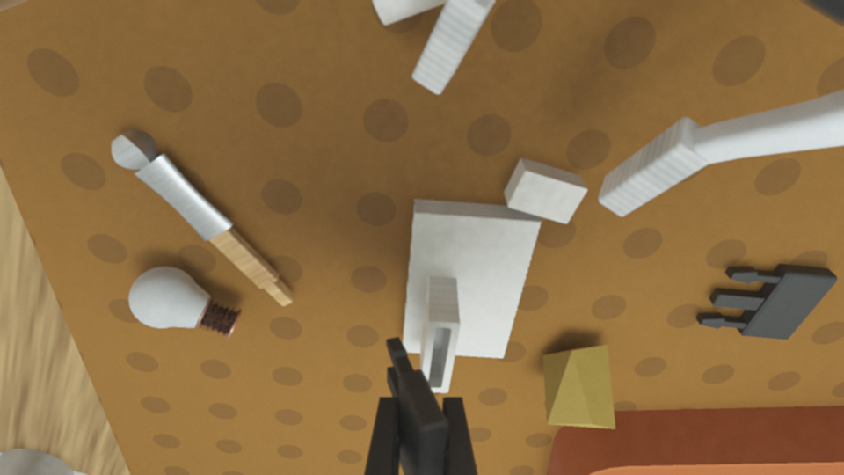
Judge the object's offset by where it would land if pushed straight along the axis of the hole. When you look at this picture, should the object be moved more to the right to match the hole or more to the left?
right
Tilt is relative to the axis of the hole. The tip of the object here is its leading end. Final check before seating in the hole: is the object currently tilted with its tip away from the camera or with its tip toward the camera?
It is tilted with its tip 10° away from the camera.
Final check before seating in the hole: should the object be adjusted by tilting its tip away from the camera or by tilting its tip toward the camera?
It should be adjusted by tilting its tip 10° toward the camera.
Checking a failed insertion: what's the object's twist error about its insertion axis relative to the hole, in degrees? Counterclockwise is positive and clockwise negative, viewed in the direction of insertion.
2°
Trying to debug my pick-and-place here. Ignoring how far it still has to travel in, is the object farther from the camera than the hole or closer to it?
Closer
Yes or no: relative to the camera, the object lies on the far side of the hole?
No
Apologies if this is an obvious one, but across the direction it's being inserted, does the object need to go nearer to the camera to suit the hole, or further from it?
further
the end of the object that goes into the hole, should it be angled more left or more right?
right
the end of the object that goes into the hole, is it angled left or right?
left
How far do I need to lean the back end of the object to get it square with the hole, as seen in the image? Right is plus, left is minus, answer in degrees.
-18°
